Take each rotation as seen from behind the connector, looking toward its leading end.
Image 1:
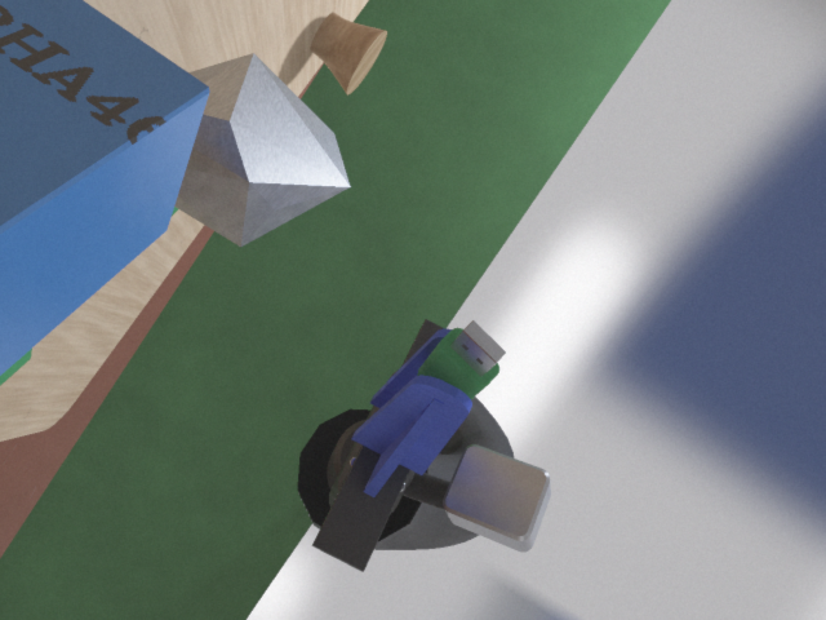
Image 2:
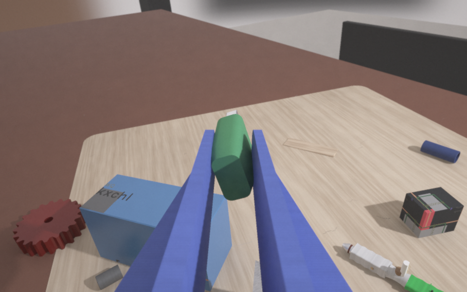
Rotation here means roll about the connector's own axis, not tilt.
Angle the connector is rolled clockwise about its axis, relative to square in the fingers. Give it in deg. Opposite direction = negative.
-18
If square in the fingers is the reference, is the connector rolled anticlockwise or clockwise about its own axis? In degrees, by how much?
anticlockwise, 18 degrees
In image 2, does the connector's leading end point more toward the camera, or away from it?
away
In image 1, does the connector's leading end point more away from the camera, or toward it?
toward
